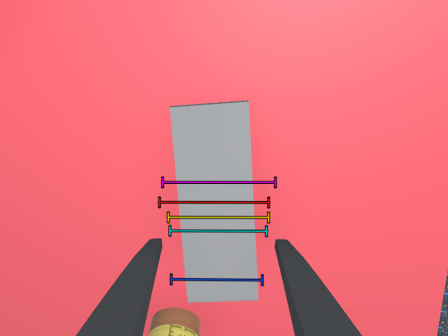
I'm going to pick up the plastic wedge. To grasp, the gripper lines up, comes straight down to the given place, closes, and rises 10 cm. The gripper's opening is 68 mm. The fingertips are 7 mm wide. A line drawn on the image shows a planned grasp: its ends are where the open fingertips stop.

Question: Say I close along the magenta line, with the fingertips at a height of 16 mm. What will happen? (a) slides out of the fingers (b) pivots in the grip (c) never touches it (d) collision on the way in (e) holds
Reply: e
